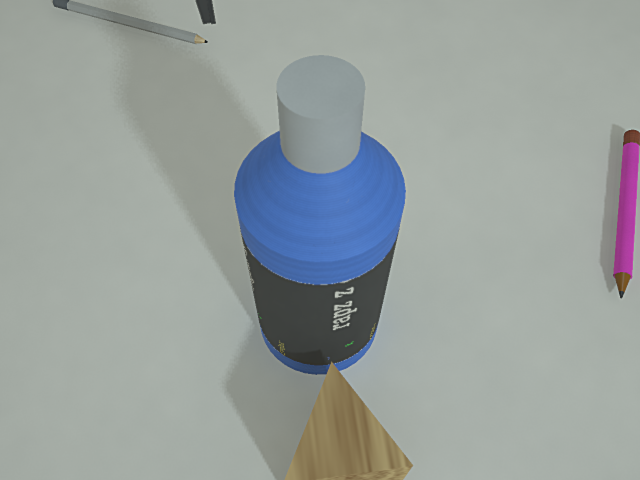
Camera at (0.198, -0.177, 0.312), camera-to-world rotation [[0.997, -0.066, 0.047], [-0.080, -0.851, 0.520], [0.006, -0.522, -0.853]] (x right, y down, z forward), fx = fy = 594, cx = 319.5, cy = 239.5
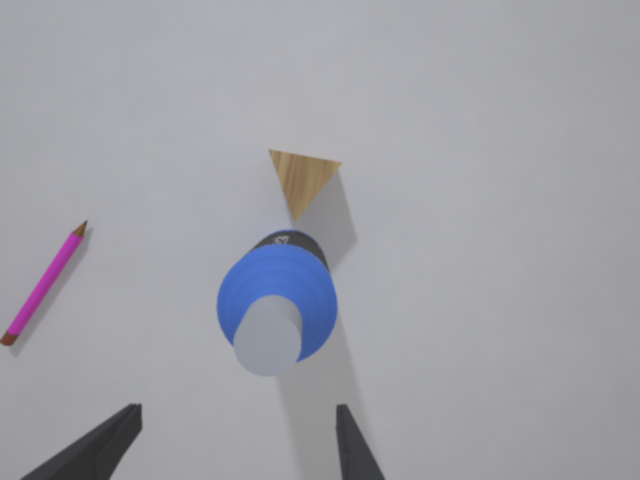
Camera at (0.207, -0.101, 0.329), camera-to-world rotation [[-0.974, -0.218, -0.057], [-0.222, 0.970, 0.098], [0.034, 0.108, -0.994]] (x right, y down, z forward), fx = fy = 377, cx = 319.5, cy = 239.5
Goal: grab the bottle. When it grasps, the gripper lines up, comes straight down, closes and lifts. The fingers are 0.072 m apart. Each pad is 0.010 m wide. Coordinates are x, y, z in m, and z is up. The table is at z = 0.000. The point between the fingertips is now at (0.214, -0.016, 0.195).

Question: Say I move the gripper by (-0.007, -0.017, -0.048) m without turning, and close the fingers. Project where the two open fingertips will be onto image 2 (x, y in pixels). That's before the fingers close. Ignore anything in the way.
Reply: (205, 331) and (350, 333)

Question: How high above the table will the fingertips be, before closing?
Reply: 0.147 m

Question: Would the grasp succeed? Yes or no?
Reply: Yes

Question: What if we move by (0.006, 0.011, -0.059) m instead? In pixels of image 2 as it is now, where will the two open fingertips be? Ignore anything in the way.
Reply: (176, 368) and (313, 369)
